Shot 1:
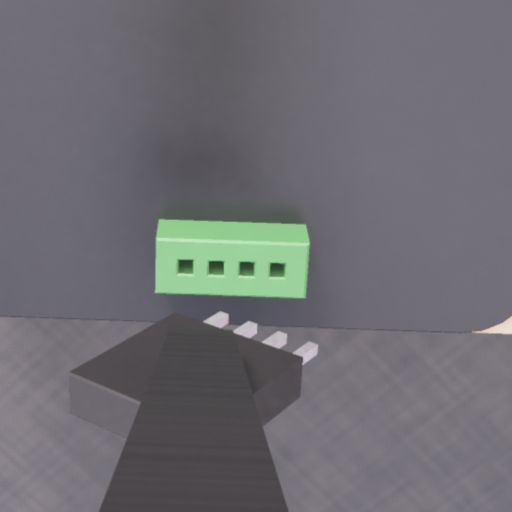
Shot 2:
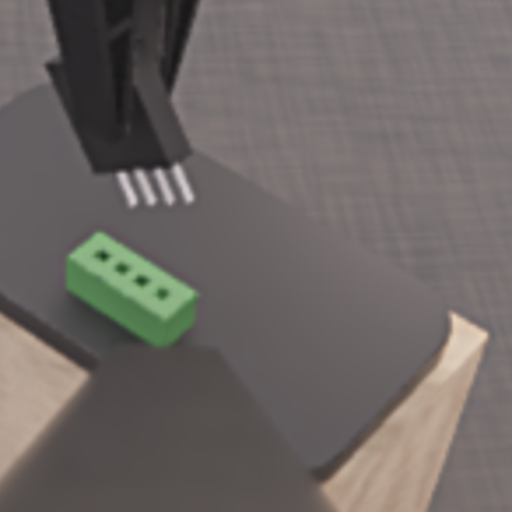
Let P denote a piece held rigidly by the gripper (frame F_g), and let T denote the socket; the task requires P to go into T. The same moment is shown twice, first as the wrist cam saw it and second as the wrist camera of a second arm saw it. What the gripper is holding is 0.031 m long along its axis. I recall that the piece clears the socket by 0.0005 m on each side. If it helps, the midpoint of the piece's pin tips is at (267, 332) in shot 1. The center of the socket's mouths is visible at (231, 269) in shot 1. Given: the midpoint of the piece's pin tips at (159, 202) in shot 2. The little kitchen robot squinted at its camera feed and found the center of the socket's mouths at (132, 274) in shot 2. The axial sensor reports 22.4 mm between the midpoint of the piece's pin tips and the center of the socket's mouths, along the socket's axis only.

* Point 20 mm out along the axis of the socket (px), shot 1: (233, 323)
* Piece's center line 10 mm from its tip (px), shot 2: (138, 154)
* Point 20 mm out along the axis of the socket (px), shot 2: (138, 199)
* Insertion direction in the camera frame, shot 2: [-0.07, 0.64, 0.77]
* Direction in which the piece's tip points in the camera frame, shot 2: [0.39, 0.82, 0.42]
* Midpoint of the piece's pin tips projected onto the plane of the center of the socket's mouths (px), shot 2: (151, 286)
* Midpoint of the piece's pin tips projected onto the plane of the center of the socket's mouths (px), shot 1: (261, 270)
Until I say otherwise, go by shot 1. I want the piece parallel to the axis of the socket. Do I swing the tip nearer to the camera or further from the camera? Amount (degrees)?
Nearer, 4 degrees
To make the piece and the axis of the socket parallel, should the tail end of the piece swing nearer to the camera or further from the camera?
Further
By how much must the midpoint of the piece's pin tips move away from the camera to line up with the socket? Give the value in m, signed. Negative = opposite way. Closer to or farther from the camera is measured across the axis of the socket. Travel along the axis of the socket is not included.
-0.0006
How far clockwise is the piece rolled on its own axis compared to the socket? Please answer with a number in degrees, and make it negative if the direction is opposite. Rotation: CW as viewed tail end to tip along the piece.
0
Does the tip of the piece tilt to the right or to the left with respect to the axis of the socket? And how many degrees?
Right, 35 degrees
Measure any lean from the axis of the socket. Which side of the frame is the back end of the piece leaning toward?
Left
